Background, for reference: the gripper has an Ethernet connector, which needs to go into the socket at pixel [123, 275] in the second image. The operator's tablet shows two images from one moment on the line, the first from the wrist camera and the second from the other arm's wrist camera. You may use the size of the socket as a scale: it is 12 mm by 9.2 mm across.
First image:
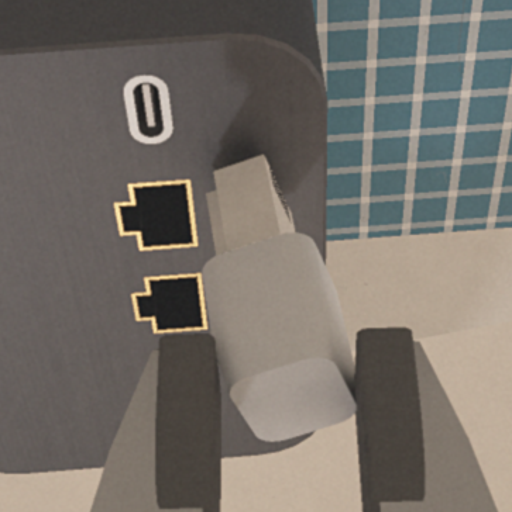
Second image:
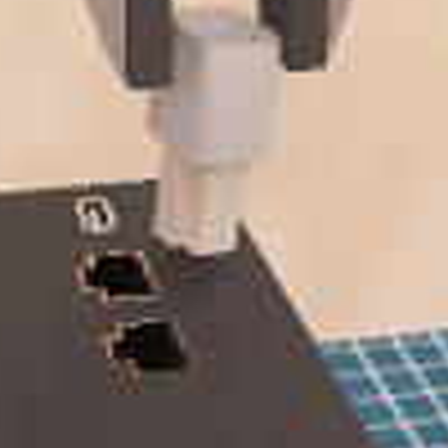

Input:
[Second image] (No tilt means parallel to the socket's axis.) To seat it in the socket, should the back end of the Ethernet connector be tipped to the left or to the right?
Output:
left
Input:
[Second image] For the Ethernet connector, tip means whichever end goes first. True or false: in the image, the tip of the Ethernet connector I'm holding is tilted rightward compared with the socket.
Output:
False
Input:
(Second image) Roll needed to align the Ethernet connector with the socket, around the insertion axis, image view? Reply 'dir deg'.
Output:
cw 16
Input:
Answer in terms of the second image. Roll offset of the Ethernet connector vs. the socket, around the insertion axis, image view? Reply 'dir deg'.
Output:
ccw 16
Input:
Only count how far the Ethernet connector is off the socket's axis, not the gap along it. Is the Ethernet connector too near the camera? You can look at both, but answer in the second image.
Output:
No
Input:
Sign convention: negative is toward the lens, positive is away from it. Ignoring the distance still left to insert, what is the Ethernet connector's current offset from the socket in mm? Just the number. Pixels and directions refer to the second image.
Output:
9
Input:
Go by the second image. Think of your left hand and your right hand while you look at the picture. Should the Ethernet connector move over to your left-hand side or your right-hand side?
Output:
It should move over to the left-hand side.
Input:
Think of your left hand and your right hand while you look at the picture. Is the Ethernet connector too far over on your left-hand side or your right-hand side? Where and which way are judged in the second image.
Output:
It's too far over on the right-hand side.
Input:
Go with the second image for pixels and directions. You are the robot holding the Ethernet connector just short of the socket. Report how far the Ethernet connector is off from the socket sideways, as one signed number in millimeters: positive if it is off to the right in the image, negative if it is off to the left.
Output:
+10 mm
